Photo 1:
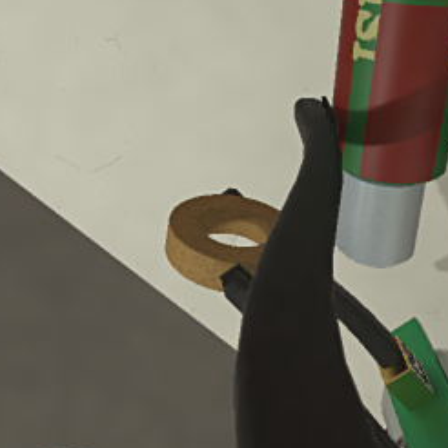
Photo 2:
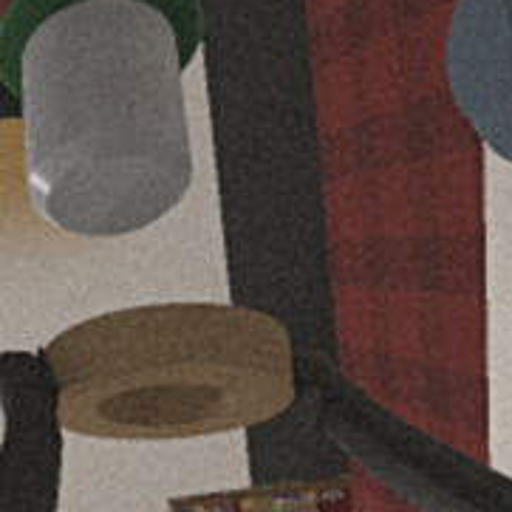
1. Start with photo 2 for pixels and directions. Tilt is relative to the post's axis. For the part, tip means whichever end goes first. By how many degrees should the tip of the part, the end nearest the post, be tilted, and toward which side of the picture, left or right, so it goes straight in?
2° to the left

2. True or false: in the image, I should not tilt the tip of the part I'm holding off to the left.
False

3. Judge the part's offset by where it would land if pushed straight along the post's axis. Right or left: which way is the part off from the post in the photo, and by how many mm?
Right, 4.2 mm

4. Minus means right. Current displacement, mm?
-4.2 mm

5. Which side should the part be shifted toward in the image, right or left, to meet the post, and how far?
Left, 4.2 mm

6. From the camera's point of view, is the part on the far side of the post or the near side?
The far side

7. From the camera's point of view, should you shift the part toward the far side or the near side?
The near side

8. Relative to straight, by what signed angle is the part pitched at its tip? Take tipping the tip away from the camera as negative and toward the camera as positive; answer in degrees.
+7°

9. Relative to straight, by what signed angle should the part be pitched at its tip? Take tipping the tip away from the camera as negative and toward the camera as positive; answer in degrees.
-7°
